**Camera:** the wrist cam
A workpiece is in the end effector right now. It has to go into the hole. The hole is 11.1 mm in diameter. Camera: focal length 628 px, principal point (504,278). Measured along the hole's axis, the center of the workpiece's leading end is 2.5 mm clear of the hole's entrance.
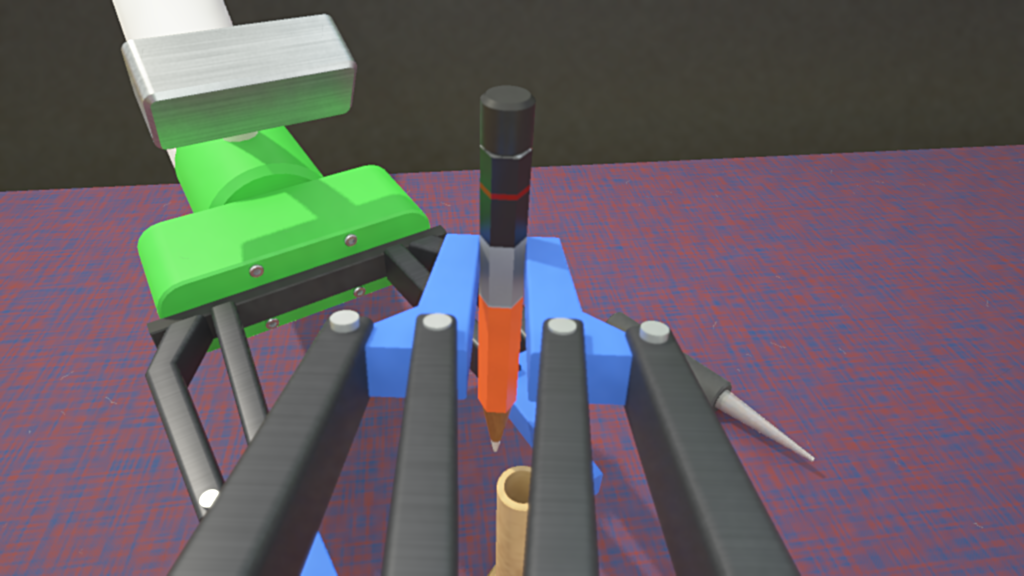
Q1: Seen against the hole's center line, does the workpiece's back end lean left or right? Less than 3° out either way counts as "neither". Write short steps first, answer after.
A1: Lower end at (495,450)
50 mm back along its center line: (499,326)
If it were straight, that would be at (496,322)
The difference has a component of 3.1 px right
At about 4.01 px/mm, that's 3.1 / 4.01 = 0.8 mm
Its back end leans asin(0.8 / 50) = 1° that way, so its lower end points left
Answer: neither
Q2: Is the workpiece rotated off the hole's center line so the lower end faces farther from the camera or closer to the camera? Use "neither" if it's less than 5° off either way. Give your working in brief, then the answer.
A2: If it were straight, the workpiece would be seen about 38° from end-on
It's seen about 36° from end-on
Its back end leans 38 - 36 = 2° closer to the camera, so its lower end points farther from the camera
Answer: neither
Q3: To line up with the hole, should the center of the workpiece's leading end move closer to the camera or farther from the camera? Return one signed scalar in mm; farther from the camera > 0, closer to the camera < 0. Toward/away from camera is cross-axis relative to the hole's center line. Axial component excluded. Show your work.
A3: Lower end at (495,450), hole at (523,486)
Gap along the axis ≈ 2.5 mm
Pushed straight in, it lands at (495,455)
Its miss has a component of 30.1 px farther from the camera
Scale that way ≈ 2.88 px/mm
Offset = 30.1 / 2.88 = 10.5 mm
Answer: -10.5
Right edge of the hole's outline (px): (542,487)
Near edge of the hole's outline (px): (522,503)
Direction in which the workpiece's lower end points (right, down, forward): [-0.03, 0.78, 0.62]
